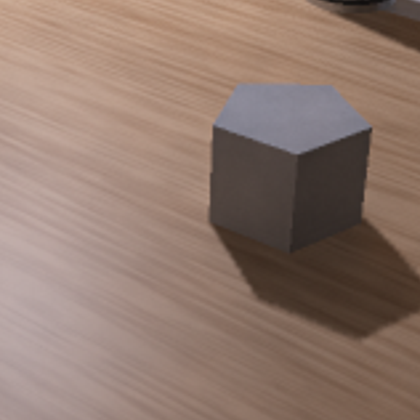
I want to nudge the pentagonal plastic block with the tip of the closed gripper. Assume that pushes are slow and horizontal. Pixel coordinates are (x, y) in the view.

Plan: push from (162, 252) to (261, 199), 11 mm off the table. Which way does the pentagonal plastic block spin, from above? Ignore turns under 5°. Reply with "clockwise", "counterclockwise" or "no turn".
no turn
